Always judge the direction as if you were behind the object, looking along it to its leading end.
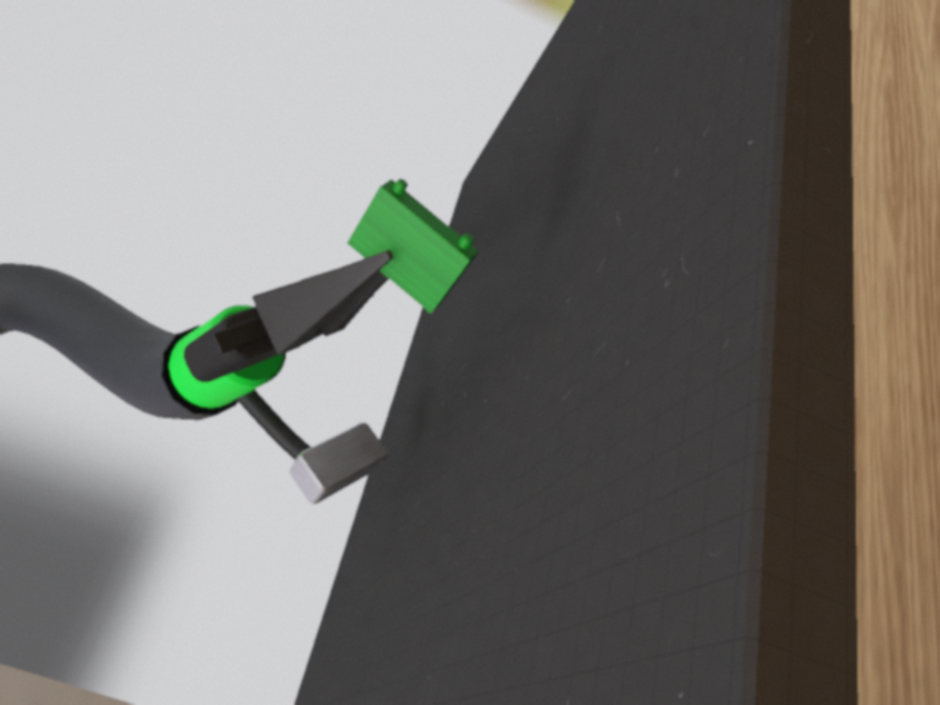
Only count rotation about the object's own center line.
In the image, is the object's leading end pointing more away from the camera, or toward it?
Toward
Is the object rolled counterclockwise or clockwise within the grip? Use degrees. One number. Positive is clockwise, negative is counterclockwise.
16.7
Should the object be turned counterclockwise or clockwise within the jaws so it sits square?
Counterclockwise
